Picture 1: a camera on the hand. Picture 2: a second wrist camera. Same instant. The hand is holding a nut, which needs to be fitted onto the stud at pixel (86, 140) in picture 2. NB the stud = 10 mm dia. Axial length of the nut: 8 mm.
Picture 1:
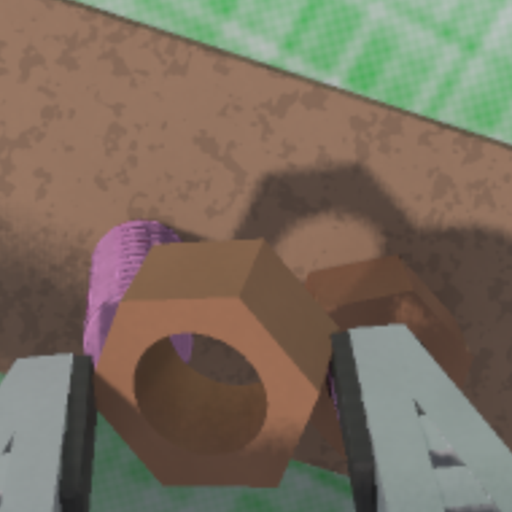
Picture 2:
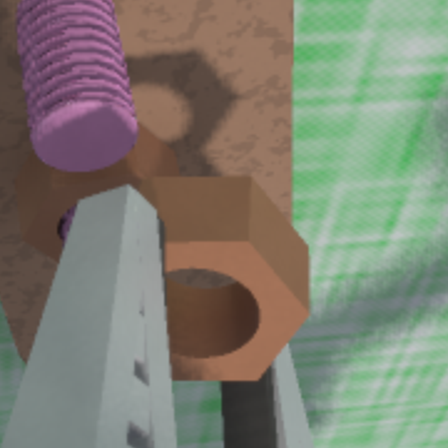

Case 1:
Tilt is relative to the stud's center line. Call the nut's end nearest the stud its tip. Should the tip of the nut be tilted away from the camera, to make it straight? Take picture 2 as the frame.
No
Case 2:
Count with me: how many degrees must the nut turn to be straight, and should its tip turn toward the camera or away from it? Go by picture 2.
14.8 degrees, toward the camera.
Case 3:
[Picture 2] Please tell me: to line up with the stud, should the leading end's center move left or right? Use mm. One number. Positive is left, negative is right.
8.3
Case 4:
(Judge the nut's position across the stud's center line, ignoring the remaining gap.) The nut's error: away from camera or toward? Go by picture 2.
Away from the camera.
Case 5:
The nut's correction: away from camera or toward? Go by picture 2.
Toward the camera.
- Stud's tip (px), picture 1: (138, 344)
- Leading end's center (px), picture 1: (228, 328)
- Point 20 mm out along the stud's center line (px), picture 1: (135, 476)
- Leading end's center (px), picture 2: (202, 245)
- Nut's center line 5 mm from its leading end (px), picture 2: (199, 284)
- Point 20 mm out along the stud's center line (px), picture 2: (118, 330)
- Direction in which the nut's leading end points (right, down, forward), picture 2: [0.11, -0.61, 0.78]
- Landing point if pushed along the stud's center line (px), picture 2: (182, 156)
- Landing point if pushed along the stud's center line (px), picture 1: (221, 274)
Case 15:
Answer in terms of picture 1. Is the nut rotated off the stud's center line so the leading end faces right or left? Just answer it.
Right
